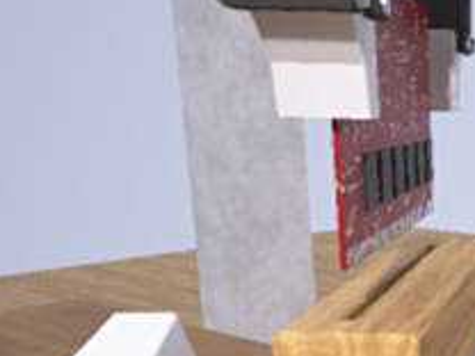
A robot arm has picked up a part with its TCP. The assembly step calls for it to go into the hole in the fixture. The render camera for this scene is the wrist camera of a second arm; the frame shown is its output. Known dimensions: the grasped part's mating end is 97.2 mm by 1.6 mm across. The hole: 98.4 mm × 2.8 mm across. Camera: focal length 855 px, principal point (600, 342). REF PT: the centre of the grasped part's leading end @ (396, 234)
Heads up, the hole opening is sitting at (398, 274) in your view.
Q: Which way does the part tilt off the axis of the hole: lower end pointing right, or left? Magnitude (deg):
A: 0.2 degrees right

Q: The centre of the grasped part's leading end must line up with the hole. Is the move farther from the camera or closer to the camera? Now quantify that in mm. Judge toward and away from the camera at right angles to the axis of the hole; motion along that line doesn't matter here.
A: Hard to tell from this view: somewhere between 7.0 mm closer and 6.0 mm farther. A closer look or another angle would help.
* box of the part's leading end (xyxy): [343, 212, 432, 268]
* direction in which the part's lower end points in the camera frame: [-0.02, 0.96, 0.27]
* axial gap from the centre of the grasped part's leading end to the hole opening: 10.2 mm
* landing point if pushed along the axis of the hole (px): (398, 274)
